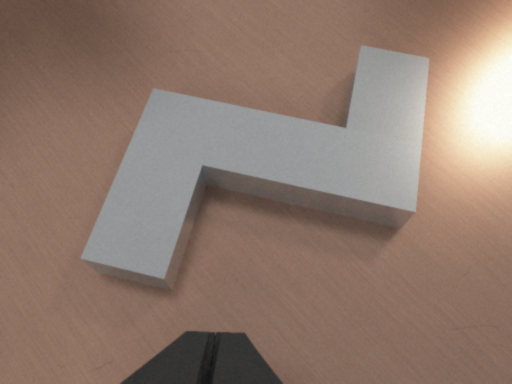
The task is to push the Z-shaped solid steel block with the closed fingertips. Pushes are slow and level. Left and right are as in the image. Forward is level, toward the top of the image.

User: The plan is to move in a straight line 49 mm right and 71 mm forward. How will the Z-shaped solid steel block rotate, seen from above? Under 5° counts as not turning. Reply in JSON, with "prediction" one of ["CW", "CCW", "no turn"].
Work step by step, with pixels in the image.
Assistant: The push goes from (215, 355) to (356, 152).
In the image, it goes mostly up.
The center of mass is at (274, 157). Projected to the push's height, it's at (275, 152).
The push's line passes right of the center of mass.
Pushing up, right of the center of mass, turns it counterclockwise.
Answer: {"prediction": "CCW"}
